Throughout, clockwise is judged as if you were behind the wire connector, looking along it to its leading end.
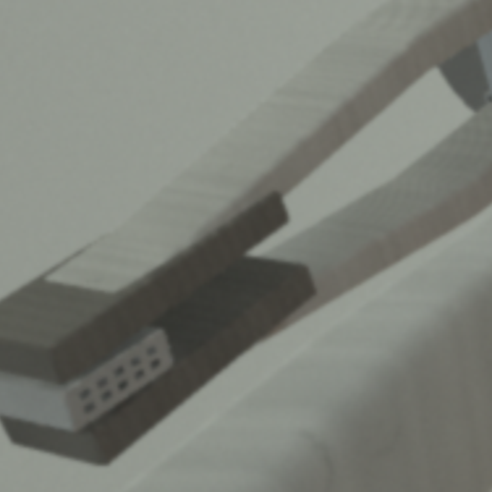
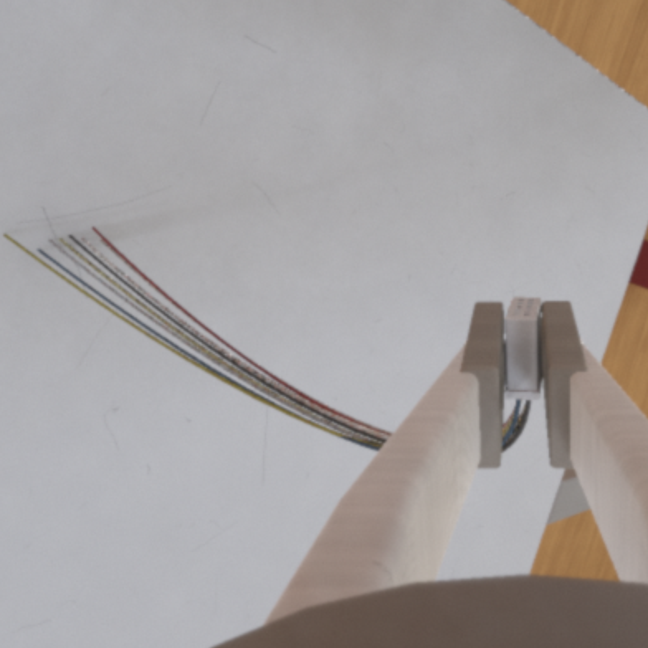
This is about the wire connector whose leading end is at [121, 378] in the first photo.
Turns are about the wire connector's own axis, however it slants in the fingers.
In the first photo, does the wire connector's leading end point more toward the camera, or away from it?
toward
